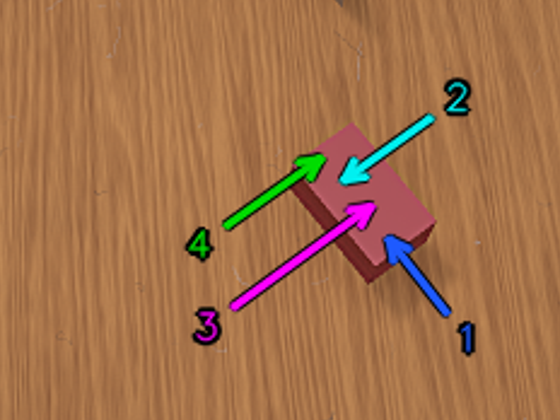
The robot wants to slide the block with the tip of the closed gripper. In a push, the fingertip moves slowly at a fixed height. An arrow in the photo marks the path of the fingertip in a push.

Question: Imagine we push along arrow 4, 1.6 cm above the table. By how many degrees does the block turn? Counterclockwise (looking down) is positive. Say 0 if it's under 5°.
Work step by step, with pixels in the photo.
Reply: The push goes from (227, 225) to (320, 159).
In the photo, it goes mostly right.
The center of mass is at (360, 204). Projected to the push's height, it's at (361, 200).
The push's line passes above the center of mass.
Pushing right, above the center of mass, turns it clockwise.
Answer: -26
